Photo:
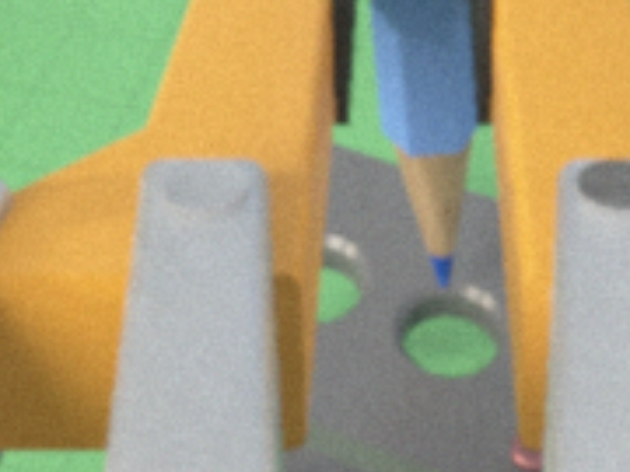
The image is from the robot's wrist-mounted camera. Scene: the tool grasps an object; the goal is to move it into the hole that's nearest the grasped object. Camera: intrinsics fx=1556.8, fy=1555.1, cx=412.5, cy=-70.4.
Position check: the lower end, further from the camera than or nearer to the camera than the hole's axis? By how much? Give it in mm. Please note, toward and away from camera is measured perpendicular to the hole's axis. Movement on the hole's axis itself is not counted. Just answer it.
further, 2.4 mm
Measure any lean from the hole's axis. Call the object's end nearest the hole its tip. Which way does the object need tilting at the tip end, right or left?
Left
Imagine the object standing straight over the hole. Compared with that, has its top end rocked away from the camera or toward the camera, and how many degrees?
Away from the camera, 5 degrees.
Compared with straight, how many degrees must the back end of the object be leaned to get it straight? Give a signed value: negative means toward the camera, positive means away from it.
-5°
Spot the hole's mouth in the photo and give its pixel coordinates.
(451, 328)
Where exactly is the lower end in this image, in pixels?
(444, 284)
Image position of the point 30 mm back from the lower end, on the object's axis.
(426, 51)
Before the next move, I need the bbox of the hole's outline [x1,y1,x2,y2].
[402, 289, 500, 370]
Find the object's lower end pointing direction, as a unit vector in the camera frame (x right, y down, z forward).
[0.07, 0.84, 0.54]
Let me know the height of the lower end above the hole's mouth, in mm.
3.9 mm
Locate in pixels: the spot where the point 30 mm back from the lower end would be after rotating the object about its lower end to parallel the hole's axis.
(462, 70)
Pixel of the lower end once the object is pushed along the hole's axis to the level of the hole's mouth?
(442, 308)
